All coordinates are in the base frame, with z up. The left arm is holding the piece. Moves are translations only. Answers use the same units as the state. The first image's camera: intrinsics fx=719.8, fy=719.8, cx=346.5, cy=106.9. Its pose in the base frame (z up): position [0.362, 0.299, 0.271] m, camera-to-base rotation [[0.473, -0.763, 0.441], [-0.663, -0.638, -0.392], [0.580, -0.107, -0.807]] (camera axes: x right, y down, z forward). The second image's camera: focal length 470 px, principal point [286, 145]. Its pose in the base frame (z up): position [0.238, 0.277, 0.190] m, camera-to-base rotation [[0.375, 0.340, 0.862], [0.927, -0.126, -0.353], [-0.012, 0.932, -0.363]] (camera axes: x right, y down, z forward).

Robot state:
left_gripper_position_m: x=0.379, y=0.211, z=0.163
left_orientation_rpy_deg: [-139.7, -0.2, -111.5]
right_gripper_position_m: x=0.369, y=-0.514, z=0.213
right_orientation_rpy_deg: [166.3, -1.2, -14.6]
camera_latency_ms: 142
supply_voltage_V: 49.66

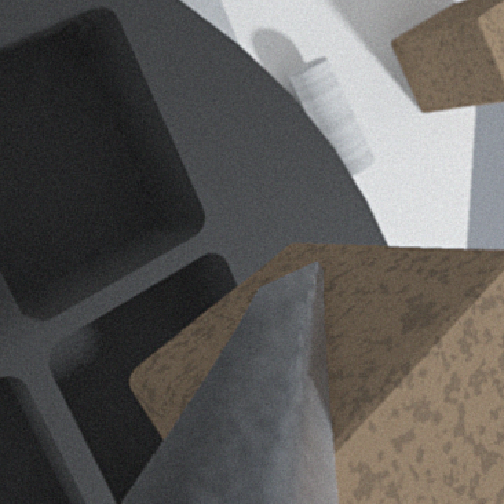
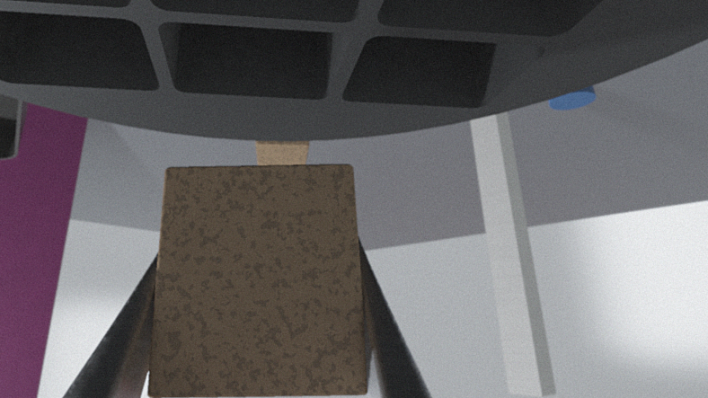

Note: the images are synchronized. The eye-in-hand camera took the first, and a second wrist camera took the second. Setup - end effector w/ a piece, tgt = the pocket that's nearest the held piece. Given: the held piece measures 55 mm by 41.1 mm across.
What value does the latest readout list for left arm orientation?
[-139.7, -0.2, -111.5]

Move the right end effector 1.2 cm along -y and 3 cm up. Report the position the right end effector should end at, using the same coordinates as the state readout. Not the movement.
x=0.369, y=-0.526, z=0.243

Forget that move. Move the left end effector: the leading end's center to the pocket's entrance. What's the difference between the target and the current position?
x=-0.006, y=-0.002, z=-0.041
